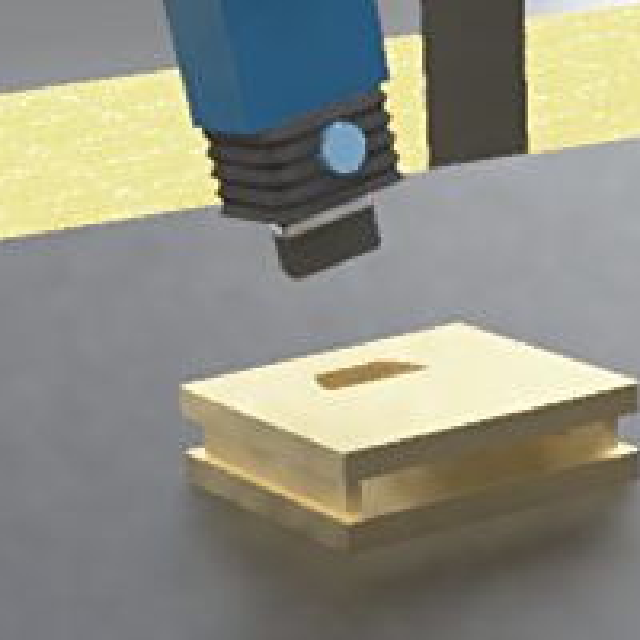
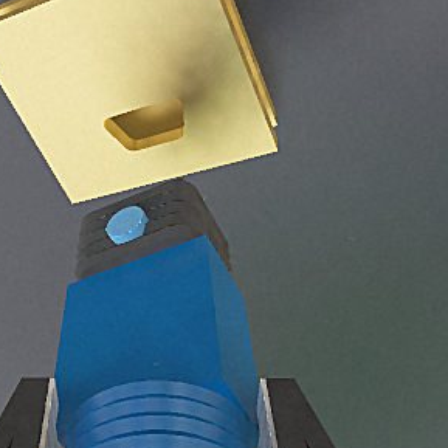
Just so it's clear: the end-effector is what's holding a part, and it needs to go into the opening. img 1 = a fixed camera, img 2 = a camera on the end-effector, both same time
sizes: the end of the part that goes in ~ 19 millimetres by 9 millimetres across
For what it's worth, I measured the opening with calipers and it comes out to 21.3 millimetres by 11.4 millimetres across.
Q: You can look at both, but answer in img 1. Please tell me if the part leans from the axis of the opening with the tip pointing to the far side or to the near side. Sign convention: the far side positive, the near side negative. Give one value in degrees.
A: 2
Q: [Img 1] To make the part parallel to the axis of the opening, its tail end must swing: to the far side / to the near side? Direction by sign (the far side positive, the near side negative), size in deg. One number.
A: 2
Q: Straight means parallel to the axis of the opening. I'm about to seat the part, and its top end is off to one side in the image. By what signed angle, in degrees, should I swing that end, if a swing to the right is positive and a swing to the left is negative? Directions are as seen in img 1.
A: 9°
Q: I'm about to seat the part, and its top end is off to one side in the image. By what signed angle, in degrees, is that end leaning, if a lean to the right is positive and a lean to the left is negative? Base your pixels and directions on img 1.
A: -9°
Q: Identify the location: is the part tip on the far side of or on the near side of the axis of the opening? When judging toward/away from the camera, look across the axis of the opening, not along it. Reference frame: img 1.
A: Far side
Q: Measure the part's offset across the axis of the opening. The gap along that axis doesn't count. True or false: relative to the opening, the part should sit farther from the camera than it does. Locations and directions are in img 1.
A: False
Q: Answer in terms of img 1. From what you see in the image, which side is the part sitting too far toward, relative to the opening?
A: The left
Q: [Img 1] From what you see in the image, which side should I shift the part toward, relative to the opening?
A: The right
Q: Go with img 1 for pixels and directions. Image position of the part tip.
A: (326, 261)
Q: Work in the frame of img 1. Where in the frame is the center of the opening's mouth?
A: (364, 373)
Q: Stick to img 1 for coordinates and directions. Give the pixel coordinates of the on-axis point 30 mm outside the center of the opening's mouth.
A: (355, 199)
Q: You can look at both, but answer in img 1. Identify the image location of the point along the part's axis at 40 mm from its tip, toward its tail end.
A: (276, 30)
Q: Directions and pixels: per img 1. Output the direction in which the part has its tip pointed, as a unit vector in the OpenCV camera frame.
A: [0.22, 0.86, 0.46]
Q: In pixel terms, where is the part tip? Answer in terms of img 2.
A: (154, 203)
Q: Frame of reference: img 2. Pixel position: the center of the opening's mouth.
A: (147, 127)
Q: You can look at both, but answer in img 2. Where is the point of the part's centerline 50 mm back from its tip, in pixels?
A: (157, 391)
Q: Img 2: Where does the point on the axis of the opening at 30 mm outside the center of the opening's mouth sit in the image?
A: (125, 202)
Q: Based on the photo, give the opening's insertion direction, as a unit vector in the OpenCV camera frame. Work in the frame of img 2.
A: [0.18, -0.56, 0.81]
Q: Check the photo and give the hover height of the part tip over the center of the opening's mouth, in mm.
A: 17.7 mm
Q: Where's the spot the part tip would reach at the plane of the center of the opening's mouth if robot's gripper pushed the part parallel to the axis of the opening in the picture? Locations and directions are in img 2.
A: (165, 160)
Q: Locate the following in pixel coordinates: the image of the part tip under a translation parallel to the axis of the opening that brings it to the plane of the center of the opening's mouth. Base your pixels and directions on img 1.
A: (332, 361)
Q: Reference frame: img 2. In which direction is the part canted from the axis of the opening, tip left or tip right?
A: Left
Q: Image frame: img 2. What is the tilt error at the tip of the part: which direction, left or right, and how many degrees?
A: Left, 8°
